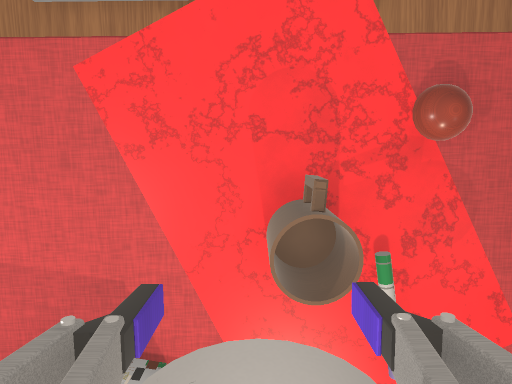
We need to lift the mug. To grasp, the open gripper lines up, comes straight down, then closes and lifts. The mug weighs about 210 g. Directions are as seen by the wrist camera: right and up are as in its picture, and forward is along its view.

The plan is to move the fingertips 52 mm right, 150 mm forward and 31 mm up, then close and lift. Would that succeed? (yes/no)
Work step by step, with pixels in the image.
Open fingertips: (266, 212) and (363, 211)
Their height above the table: 64 mm
Way in: clear.
The fingers overlap it by 26 mm from their tips.
Width at the pads: 34 mm
Once gripped, the pads press on it head-on.
Weight: about 210 g
Center of mass: (308, 238), 29 mm horizontally from the middle of where it's gripped
The pads can hold that.
Answer: yes

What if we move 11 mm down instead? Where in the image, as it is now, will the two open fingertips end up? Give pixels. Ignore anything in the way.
(163, 323) and (351, 321)

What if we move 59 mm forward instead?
(188, 270) and (325, 269)

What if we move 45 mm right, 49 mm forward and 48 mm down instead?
(260, 354) and (404, 353)

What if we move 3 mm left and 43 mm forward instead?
(177, 275) and (325, 274)

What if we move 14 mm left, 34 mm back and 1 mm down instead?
(100, 329) and (338, 327)

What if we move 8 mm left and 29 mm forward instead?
(163, 282) and (321, 281)

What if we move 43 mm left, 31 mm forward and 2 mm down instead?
(99, 285) and (256, 283)
